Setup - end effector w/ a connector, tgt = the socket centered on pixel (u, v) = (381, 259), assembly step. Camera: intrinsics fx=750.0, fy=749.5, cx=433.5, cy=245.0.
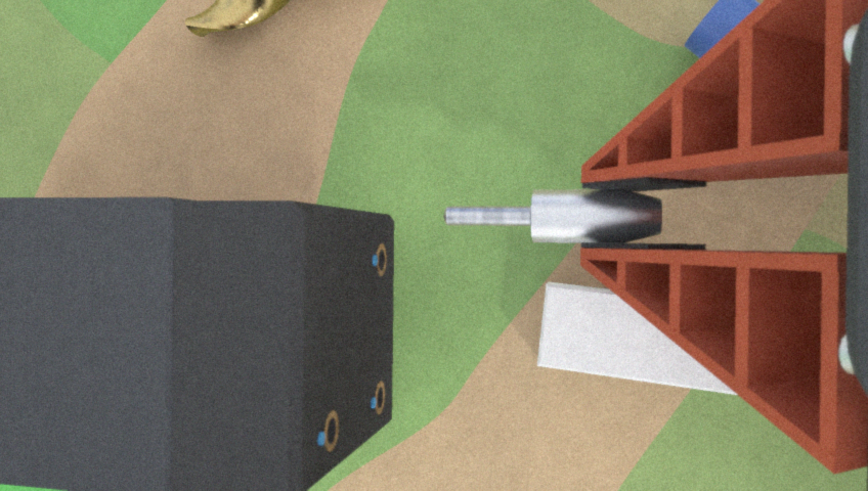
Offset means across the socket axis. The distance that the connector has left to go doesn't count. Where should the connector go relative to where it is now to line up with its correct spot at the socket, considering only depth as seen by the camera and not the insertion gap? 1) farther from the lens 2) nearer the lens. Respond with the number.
2

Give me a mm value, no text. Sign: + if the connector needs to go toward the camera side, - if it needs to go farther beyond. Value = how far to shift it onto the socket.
8.7

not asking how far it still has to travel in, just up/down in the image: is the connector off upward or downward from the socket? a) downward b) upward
b

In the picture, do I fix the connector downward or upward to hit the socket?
Fix it downward in the picture.
